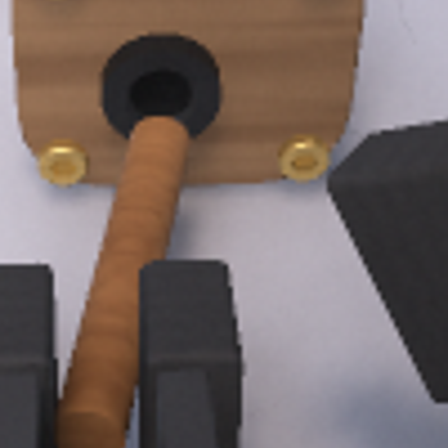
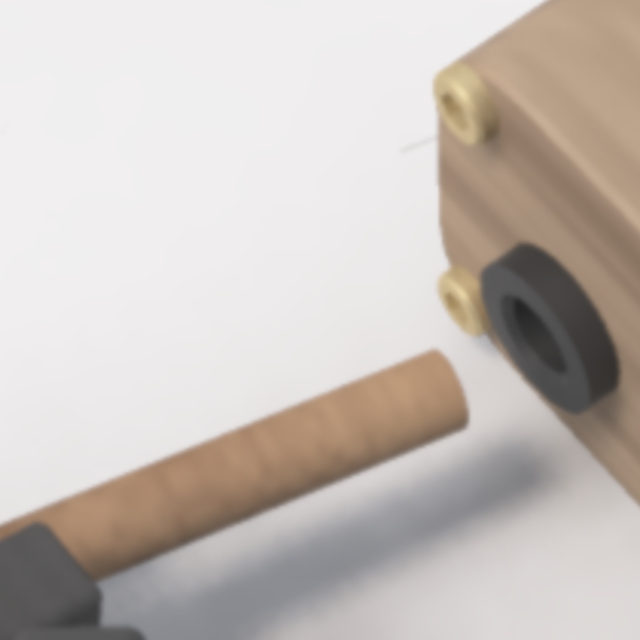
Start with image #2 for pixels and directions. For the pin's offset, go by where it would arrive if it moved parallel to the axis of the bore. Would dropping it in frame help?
Yes

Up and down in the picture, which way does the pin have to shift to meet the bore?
Down

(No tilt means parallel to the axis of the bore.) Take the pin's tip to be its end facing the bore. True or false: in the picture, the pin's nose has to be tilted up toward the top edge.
True

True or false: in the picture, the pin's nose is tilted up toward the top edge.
False
